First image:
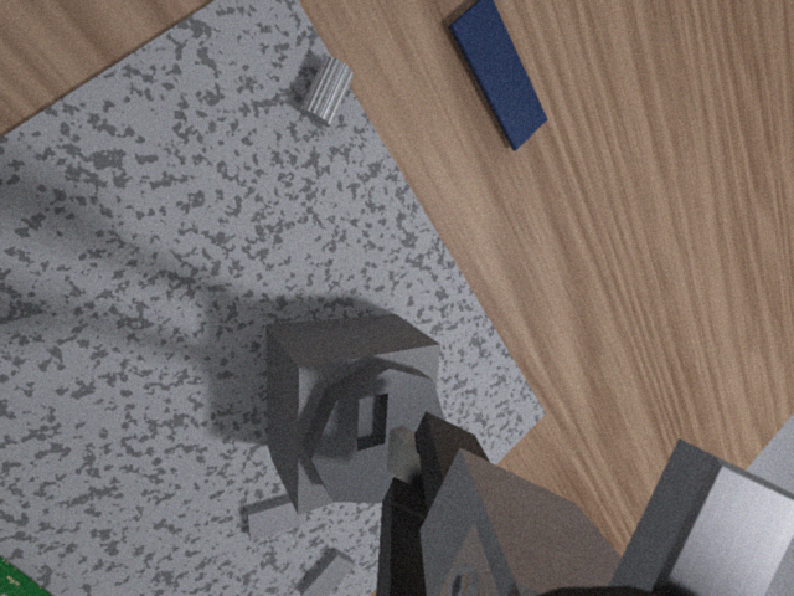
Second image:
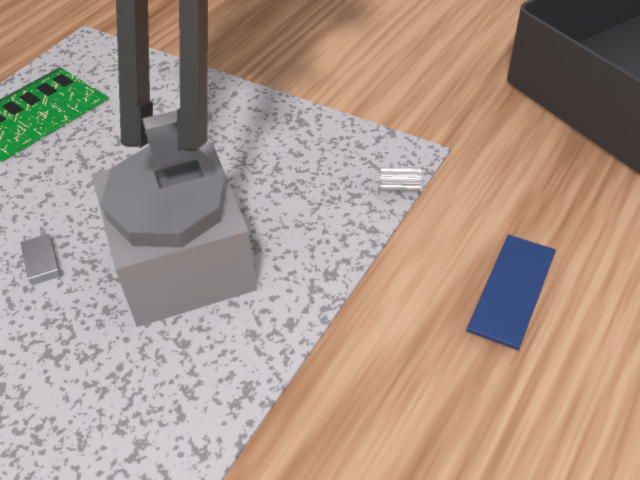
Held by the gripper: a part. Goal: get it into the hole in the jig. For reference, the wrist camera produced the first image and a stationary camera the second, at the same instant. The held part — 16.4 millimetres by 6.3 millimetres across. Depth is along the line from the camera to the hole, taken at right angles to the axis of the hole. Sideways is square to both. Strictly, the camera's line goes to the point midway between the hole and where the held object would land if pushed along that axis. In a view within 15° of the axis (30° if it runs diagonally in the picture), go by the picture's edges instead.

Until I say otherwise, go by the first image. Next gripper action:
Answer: Tilt the part's rear end 8° left and 6° to the near side, pivoting on its tip. Move the part 3.3 mm to the near side. Then slide it straight in.
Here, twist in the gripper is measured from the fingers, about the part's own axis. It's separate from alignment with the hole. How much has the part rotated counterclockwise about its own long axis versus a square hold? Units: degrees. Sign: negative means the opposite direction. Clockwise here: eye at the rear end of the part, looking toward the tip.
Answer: 25
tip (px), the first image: (394, 446)
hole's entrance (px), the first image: (372, 422)
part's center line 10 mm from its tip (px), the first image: (412, 460)
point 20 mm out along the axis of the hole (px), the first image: (398, 449)
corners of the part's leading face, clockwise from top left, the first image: (389, 429), (402, 424), (399, 462), (386, 468)
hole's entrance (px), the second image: (178, 173)
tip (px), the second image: (169, 157)
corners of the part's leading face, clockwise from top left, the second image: (151, 157), (184, 148), (187, 158), (154, 167)
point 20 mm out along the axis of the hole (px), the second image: (172, 145)
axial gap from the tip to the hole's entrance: 14.4 mm
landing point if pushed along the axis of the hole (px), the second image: (174, 177)
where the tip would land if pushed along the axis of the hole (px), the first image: (376, 427)
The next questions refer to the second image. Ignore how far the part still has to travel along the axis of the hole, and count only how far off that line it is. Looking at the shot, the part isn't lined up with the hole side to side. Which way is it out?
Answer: Left
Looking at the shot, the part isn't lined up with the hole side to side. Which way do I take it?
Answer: Right
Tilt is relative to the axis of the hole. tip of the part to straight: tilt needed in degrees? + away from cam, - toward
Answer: -10°
